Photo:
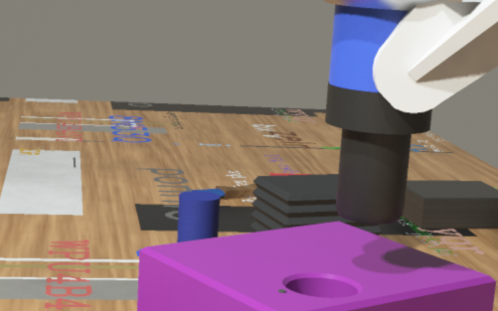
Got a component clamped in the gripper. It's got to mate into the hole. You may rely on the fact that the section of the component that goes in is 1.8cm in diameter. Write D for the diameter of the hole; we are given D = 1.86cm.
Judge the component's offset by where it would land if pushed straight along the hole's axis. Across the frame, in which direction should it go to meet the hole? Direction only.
left
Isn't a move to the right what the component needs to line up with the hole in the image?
No
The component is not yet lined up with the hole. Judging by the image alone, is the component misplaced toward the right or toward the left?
Toward the right
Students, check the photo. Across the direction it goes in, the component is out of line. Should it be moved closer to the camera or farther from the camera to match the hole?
Closer
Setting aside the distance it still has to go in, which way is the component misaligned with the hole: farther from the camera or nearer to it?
Farther
